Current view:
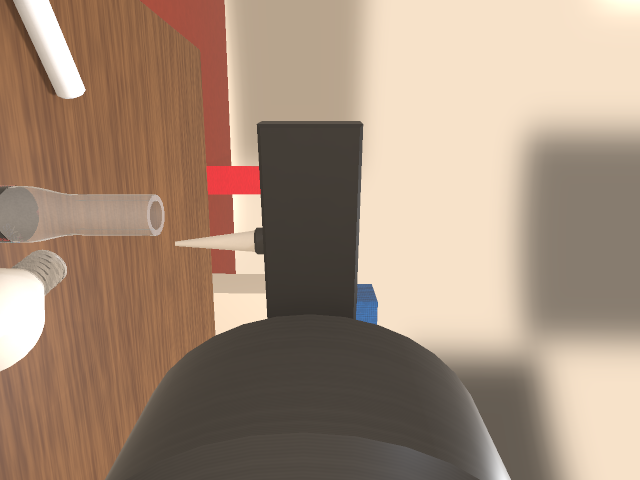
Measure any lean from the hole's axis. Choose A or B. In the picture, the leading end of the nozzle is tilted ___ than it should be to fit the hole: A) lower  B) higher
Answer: A

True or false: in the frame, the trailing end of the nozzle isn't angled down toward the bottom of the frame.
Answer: True

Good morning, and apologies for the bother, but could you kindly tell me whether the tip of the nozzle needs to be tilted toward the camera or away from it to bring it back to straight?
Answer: Away

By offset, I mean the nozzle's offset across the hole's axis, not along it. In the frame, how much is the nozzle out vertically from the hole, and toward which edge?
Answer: 12.6 mm, toward the bottom edge

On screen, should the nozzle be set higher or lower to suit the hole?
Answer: higher

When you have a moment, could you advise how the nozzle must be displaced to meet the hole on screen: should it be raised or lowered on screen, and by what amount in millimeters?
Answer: Raised, 12.6 mm

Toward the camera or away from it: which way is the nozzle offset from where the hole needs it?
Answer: Away
